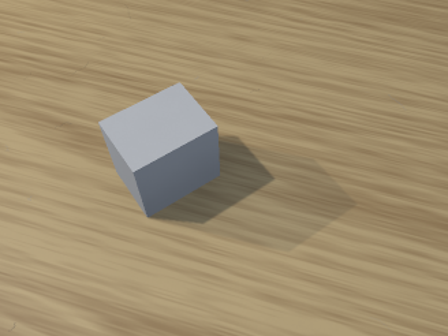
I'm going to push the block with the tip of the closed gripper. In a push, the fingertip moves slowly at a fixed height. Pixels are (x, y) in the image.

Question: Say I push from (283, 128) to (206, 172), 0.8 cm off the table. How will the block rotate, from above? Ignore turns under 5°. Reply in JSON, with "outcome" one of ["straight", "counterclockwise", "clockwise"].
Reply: {"outcome": "clockwise"}
